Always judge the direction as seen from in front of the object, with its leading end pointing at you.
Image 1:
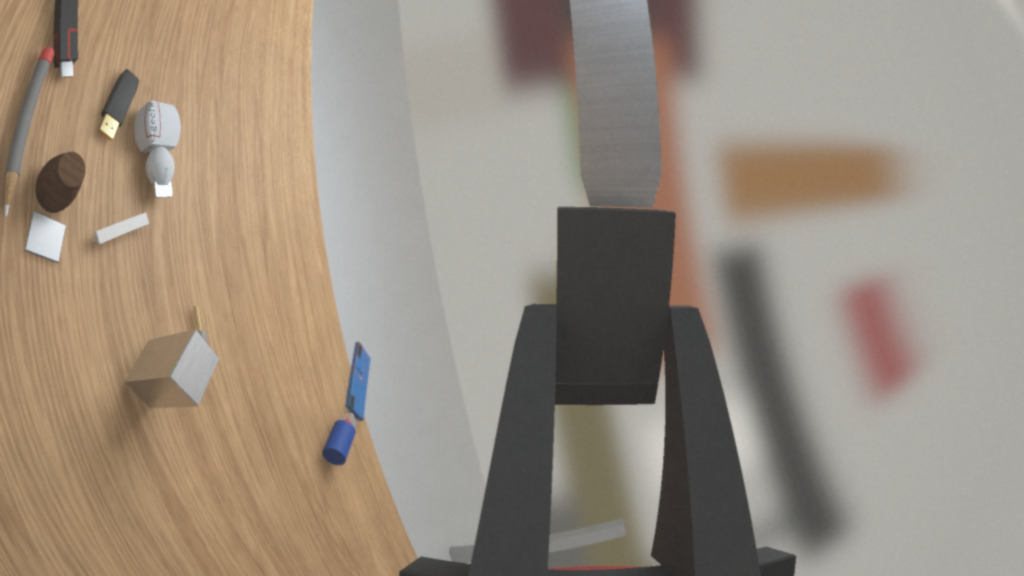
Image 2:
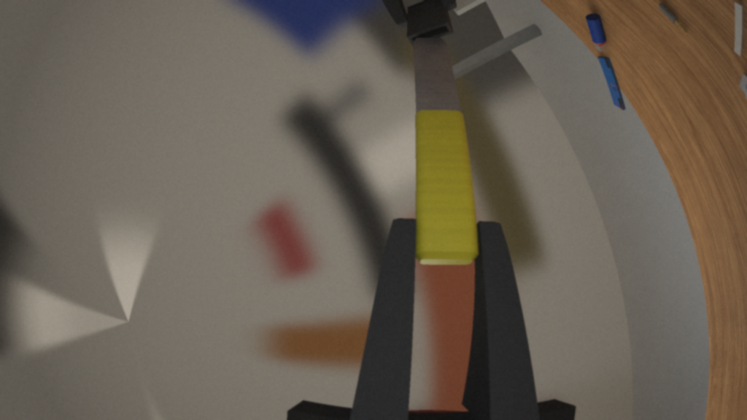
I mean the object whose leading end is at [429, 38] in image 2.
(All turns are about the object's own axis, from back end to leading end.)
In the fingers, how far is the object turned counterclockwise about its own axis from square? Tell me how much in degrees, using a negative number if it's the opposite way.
-4
